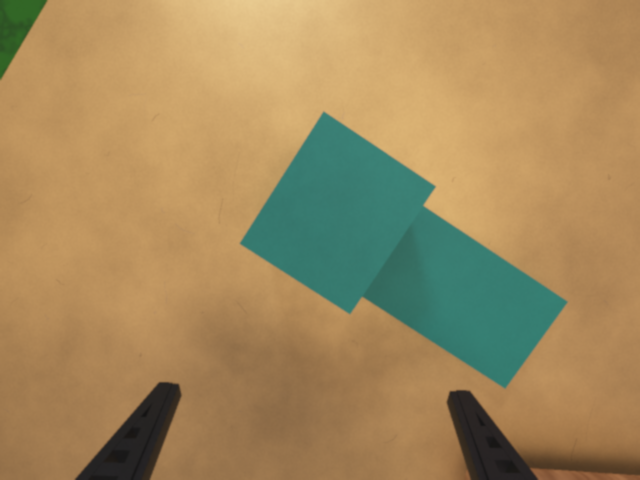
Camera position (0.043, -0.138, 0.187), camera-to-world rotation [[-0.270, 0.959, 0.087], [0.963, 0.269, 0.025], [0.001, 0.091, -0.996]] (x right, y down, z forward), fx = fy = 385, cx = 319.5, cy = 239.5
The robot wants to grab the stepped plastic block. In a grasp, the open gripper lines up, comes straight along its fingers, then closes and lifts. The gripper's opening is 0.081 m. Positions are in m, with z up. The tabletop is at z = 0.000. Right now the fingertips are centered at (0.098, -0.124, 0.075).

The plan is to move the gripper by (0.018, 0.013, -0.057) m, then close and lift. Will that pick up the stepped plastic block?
No.
